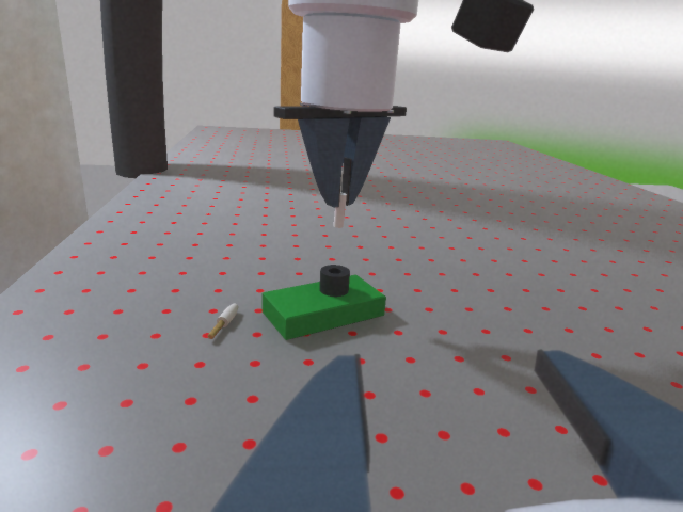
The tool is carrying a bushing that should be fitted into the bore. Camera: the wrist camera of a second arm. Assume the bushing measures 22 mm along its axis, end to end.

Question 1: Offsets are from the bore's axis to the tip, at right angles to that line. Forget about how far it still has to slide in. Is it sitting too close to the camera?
No
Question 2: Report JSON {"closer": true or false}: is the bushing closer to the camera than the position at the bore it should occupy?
{"closer": false}
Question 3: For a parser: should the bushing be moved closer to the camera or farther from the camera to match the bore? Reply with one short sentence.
It should be moved closer to the camera.
